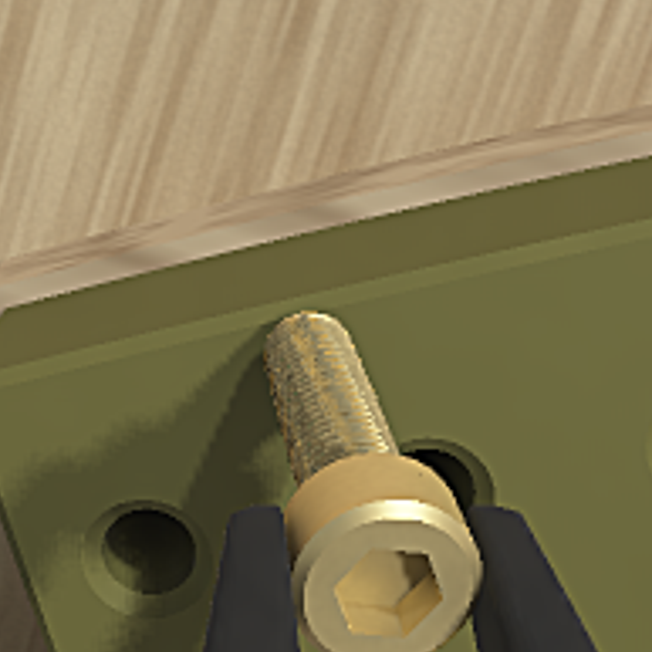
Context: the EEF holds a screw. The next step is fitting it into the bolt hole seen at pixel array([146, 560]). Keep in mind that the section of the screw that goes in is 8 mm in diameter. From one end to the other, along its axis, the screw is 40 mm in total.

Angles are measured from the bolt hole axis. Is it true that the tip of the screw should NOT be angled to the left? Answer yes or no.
yes
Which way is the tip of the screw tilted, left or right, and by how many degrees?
Left, 9 degrees
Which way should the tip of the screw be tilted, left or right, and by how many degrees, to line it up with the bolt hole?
Right, 9 degrees
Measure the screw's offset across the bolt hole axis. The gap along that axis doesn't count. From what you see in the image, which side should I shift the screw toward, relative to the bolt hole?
The left
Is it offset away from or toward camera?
Toward
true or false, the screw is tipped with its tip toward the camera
true
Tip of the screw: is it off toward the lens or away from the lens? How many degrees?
Toward the lens, 2°
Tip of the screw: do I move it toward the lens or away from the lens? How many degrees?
Away from the lens, 2°
